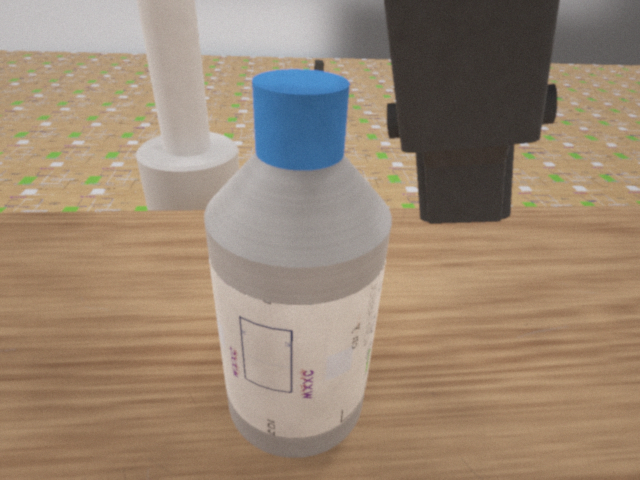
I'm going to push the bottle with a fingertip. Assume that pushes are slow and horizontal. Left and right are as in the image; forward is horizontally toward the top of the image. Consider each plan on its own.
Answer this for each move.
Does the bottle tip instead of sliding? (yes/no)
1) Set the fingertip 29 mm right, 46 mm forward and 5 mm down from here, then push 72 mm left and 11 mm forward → yes
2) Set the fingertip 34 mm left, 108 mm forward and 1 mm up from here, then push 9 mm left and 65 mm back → yes
